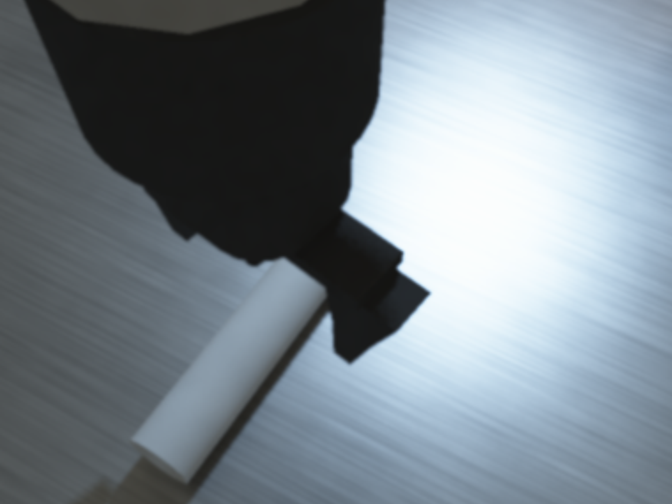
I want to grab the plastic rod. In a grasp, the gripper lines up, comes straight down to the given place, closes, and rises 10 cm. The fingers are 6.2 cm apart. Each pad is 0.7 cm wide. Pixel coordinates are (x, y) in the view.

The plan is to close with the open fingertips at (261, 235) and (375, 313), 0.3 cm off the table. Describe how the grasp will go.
It's held firmly, and lifts cleanly.
